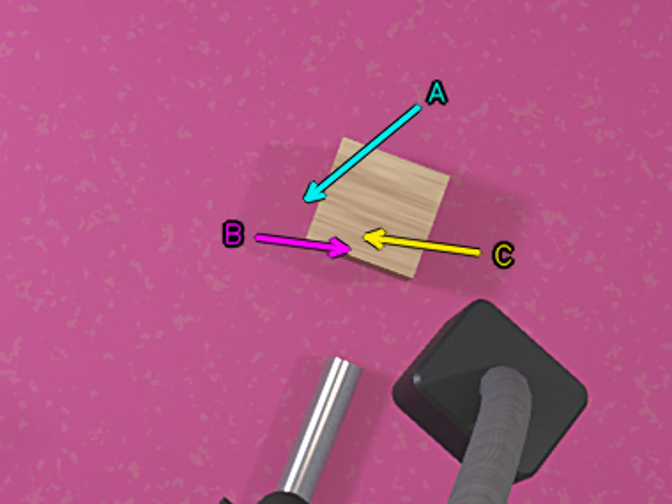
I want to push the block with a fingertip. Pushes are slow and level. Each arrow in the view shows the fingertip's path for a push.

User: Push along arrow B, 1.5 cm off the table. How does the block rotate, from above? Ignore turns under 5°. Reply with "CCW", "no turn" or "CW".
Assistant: CCW
